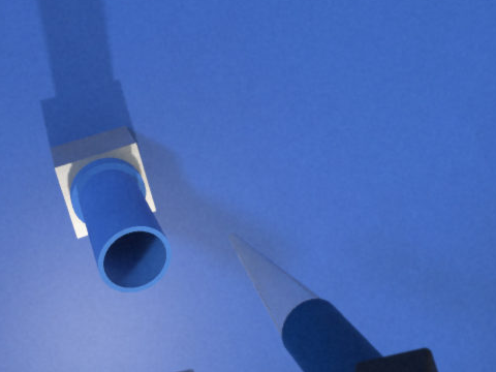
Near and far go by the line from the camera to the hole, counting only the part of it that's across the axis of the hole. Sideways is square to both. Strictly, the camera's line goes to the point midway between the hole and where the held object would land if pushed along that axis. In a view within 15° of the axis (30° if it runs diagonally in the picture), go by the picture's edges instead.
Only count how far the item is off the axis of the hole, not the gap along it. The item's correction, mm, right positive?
-21 mm
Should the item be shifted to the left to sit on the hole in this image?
Yes
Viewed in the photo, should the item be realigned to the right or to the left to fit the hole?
Left
